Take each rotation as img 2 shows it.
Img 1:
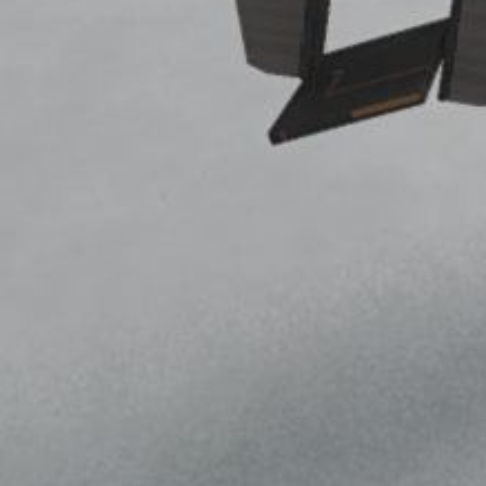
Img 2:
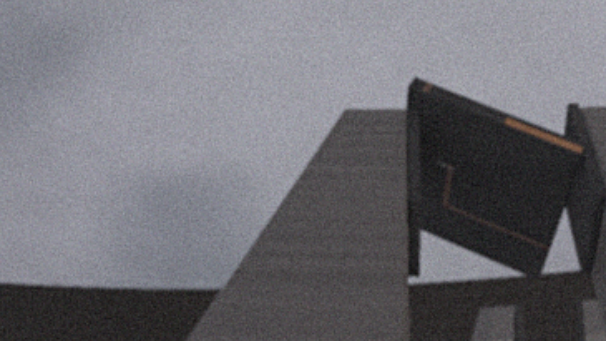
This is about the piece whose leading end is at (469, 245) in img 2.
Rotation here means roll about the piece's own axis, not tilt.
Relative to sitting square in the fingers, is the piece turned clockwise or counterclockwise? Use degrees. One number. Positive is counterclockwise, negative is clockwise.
-27
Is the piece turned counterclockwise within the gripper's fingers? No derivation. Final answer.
No
